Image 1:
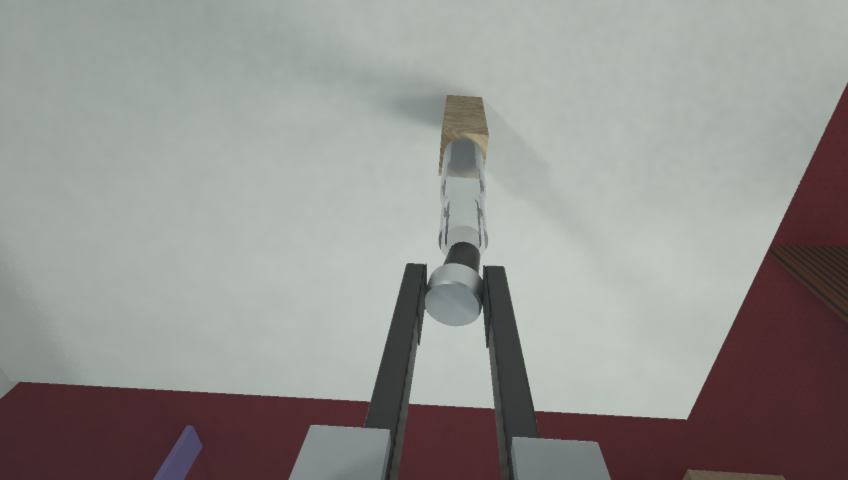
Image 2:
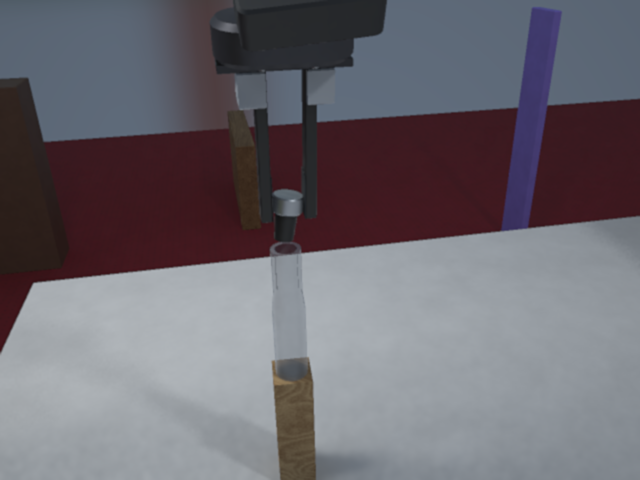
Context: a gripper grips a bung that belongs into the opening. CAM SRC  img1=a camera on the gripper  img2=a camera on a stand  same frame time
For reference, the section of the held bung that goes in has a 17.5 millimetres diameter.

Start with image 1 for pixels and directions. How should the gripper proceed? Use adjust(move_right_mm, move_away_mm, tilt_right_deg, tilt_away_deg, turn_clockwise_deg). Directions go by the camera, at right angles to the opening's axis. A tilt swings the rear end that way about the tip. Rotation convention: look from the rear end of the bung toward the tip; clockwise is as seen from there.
adjust(-0.6, -3.3, 8, -1, 0)

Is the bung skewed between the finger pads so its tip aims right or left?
Right

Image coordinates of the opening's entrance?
x=463, y=241

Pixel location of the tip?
x=464, y=255

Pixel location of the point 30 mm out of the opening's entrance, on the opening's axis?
x=463, y=277

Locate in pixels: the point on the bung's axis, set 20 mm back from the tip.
x=458, y=280

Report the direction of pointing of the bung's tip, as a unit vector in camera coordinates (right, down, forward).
[0.22, -0.52, 0.82]

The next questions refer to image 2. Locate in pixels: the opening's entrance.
x=285, y=248

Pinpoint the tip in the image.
x=283, y=238

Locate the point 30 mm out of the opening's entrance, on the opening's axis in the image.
x=283, y=214

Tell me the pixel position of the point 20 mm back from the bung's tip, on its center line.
x=286, y=215

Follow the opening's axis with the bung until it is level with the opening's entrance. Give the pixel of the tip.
x=284, y=246

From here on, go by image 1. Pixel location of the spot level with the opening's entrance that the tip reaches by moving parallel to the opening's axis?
x=464, y=247
